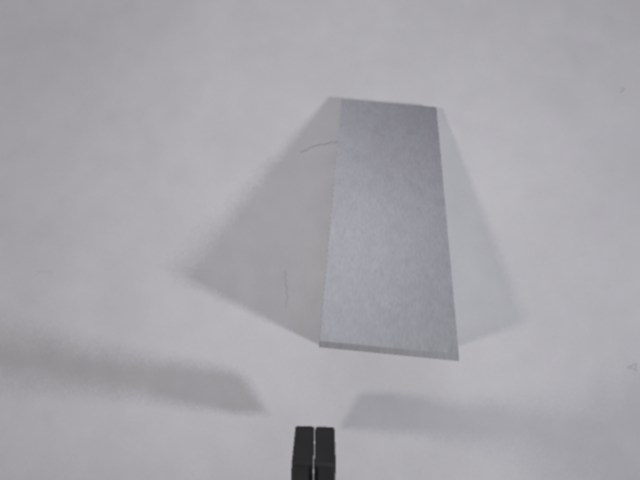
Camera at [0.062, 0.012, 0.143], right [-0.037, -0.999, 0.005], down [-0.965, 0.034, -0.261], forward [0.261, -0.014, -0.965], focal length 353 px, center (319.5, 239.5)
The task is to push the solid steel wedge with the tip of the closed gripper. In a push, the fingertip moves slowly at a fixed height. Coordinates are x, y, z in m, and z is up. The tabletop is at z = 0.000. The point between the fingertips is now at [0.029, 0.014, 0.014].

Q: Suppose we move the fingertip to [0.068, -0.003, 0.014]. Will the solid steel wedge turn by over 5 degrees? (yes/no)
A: no
